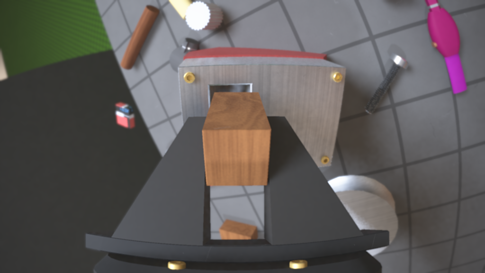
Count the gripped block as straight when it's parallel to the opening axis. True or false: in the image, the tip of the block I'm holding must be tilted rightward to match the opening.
False
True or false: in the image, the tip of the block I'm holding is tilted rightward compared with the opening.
True
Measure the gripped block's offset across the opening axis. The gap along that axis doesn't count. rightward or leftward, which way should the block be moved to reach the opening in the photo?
leftward
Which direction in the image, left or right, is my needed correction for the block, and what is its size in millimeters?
Left, 2 mm
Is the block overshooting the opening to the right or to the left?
right
